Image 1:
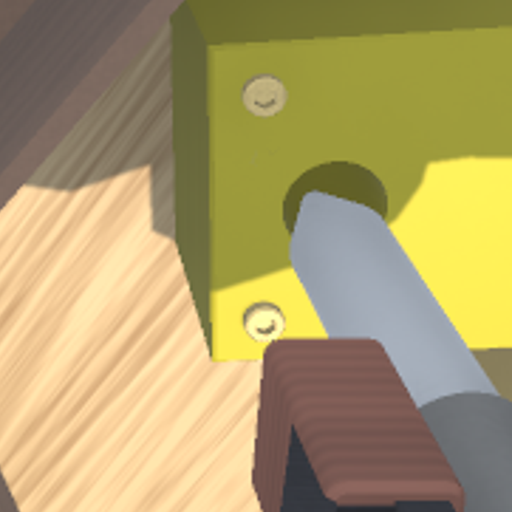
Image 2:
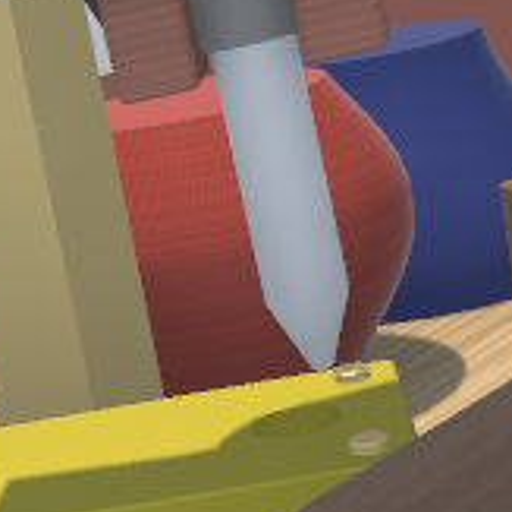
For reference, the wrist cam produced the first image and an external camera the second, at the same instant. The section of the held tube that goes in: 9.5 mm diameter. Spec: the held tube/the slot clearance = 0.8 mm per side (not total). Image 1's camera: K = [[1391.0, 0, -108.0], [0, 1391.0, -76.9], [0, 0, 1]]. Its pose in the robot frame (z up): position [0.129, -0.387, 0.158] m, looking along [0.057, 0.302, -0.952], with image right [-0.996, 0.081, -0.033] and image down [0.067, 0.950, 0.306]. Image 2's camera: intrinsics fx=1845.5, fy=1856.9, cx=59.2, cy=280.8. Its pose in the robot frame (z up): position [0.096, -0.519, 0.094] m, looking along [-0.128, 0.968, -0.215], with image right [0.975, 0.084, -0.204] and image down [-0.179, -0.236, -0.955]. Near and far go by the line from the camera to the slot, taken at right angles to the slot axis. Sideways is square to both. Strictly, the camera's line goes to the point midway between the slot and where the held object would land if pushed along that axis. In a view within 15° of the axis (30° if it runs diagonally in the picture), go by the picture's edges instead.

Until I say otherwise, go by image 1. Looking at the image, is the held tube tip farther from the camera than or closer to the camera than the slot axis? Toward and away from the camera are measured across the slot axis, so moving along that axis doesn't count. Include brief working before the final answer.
Image 1: tip at [313, 201], slot at [335, 208]
Image 2: tip at [322, 366], slot at [296, 421]
Let g be the gap along the axis, d the offset away from image 1's camera, and s the offset to the right in image 1
s ≈ -1.6 mm
In image 1 it looks -1.4 mm out along the axis: 0.54 g + 0.84 d + 0.01 s = -1.4
In image 2 it looks 5.5 mm out along the axis: 0.95 g + 0.28 d - 0.12 s = 5.5
Solving: g = 7.5 mm, d = -6.5 mm
=> Closer

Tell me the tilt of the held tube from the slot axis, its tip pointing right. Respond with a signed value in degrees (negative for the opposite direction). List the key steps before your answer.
Tip at [313, 201]
30 mm back along its center line: [423, 389]
If it were straight, that would be at [410, 389]
The difference has a component of 11.2 px right
At about 12.85 px/mm, that's 11.2 / 12.85 = 0.9 mm
Its tail end leans asin(0.9 / 30) = 2° that way, so its tip points left
=> -2

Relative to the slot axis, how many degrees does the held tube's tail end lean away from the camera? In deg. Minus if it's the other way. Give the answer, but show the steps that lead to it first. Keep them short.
Tip at [313, 201]
30 mm back along its center line: [423, 389]
If it were straight, that would be at [410, 389]
The difference has a component of 5.4 px farther from the camera
At about 10.7 px/mm, that's 5.4 / 10.7 = 0.5 mm
Its tail end leans asin(0.5 / 30) = 1° that way, so its tip points closer to the camera
=> 1
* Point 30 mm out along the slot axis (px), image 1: [429, 384]
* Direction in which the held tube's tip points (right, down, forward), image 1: [0.00, -0.31, 0.95]
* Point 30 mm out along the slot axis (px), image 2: [250, 173]
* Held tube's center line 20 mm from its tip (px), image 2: [286, 197]
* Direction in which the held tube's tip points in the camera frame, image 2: [0.24, 0.95, 0.21]
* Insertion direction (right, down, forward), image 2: [0.20, 0.96, 0.22]
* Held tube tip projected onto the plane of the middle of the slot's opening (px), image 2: [334, 429]
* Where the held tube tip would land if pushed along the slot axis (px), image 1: [295, 166]

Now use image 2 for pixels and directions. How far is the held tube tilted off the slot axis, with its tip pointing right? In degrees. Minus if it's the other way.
2

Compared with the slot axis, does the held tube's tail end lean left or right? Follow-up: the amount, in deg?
2 degrees left
